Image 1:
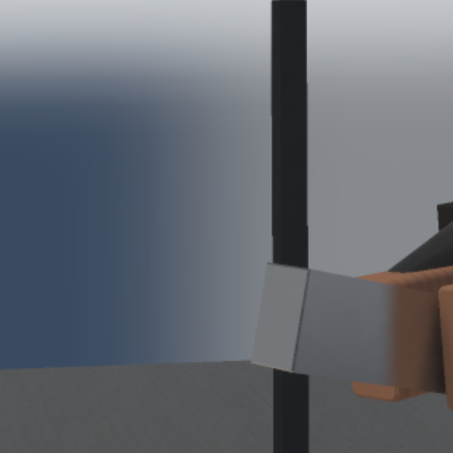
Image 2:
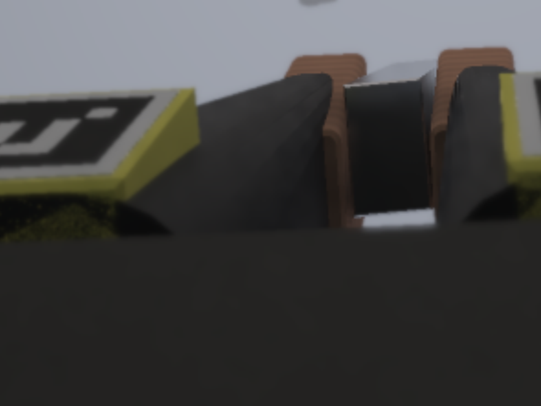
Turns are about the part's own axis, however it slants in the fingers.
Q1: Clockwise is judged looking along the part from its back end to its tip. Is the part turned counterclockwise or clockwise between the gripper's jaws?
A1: Counterclockwise
